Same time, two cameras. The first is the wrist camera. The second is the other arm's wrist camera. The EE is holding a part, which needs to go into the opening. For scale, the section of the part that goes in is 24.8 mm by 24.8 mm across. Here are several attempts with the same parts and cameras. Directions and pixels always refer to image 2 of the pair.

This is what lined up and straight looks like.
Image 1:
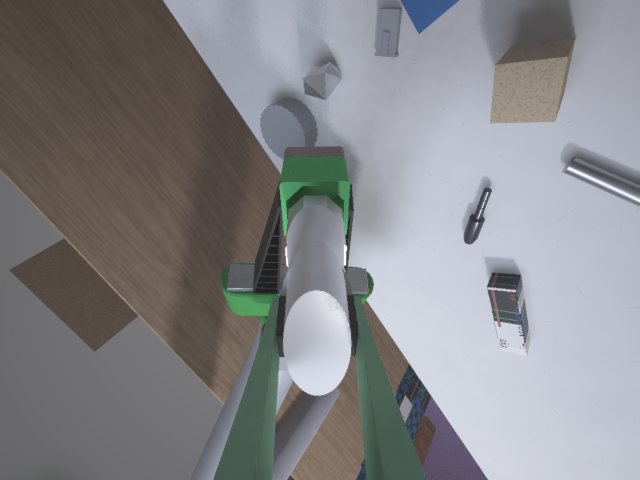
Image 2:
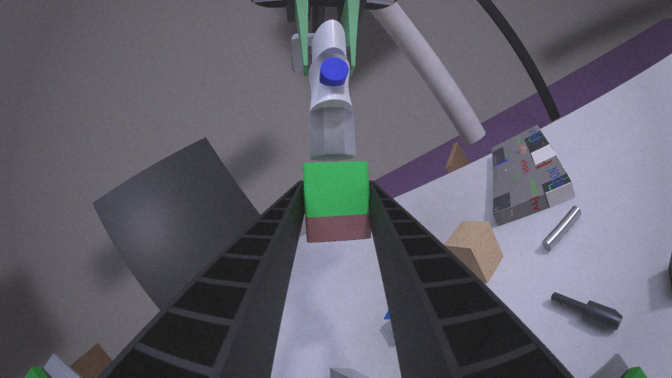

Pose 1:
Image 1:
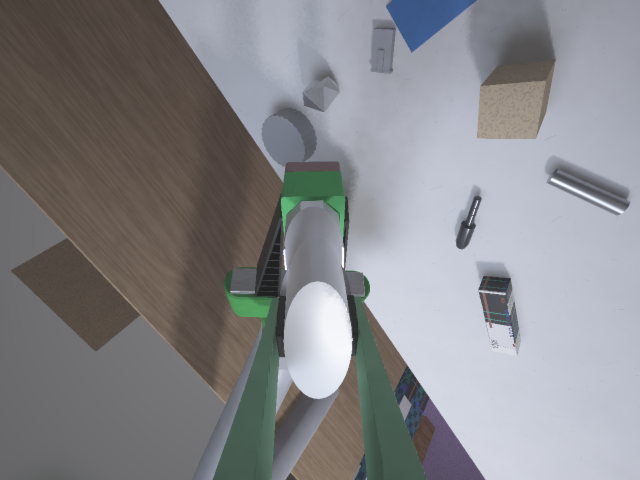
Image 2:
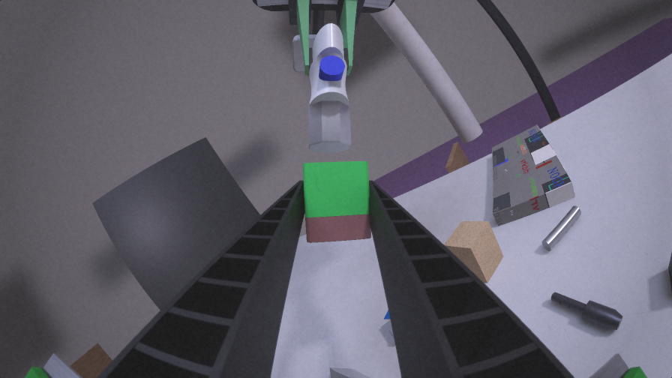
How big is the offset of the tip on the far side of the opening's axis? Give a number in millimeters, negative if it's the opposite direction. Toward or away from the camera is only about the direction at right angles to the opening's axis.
9.2

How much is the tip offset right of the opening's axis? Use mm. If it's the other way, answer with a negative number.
-1.4

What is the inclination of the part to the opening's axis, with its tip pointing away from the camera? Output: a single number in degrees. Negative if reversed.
-4
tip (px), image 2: (329, 147)
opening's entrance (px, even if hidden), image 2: (332, 165)
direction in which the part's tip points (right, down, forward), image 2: [0.03, 1.00, -0.09]
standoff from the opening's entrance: 12.1 mm
